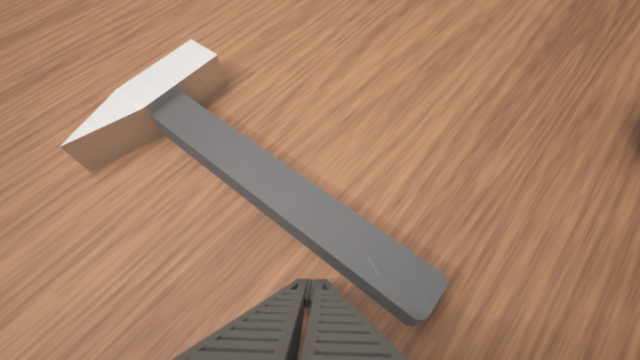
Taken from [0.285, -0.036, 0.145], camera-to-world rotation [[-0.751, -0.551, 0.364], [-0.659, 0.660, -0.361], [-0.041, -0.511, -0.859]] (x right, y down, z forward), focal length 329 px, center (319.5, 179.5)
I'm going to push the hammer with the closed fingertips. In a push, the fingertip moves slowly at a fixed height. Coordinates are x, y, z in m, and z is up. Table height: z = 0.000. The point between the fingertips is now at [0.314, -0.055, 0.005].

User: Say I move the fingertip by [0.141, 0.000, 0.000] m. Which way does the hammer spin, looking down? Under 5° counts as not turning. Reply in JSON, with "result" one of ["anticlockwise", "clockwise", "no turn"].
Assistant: {"result": "clockwise"}

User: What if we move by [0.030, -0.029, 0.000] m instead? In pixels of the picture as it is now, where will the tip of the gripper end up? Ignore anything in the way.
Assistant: [305, 196]
